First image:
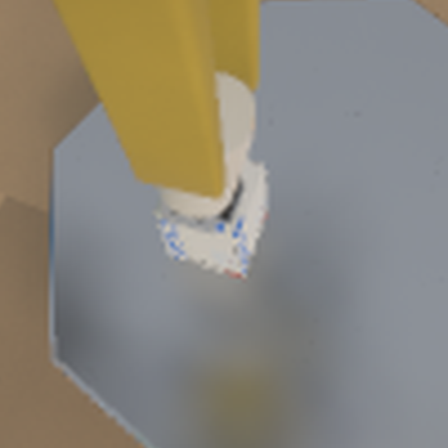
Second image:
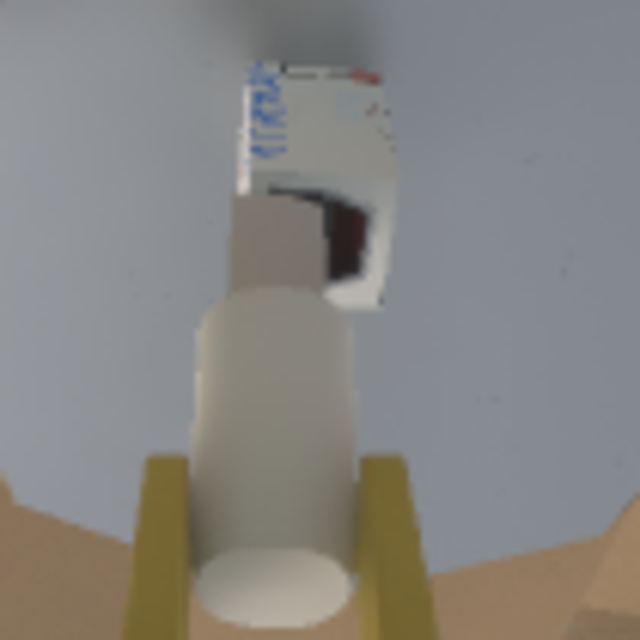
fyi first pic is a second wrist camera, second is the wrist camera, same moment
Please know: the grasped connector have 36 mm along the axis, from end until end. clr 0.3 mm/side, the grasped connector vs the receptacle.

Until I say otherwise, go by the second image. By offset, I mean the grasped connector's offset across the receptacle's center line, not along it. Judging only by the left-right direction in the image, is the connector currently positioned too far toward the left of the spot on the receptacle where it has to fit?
Yes
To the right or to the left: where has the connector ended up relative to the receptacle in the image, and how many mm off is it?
To the left, 3.2 mm
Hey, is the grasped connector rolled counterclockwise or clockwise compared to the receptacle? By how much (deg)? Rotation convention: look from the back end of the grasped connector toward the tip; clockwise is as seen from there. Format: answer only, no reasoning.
4° counterclockwise
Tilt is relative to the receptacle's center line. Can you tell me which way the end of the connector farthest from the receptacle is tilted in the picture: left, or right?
Left
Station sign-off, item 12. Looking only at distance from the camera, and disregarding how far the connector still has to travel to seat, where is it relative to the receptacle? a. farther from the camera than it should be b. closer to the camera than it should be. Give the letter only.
b
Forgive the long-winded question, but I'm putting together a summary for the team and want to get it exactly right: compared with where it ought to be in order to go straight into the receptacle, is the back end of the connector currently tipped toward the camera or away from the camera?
Away
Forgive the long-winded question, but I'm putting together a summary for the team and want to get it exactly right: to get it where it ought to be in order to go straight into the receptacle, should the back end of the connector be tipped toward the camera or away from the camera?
Toward
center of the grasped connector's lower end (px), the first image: (192, 203)
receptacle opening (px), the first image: (210, 187)
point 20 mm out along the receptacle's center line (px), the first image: (199, 130)
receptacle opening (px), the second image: (317, 240)
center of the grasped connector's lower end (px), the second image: (277, 230)
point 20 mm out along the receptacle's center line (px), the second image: (329, 388)
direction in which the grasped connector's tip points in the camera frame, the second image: [0.03, -0.82, 0.58]
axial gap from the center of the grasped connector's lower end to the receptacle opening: 0.9 mm
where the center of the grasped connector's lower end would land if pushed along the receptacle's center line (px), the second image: (277, 224)
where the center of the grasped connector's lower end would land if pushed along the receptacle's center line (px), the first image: (193, 205)
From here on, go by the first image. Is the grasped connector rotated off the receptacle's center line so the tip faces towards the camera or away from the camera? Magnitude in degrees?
Can't tell exactly from this view: somewhere between 2° towards and 26° away. I'd look again from closer, or from another side.
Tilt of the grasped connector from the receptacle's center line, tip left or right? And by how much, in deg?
Hard to tell from this view: probably between 21° left and 8° right. I'd look again from closer, or from another side.
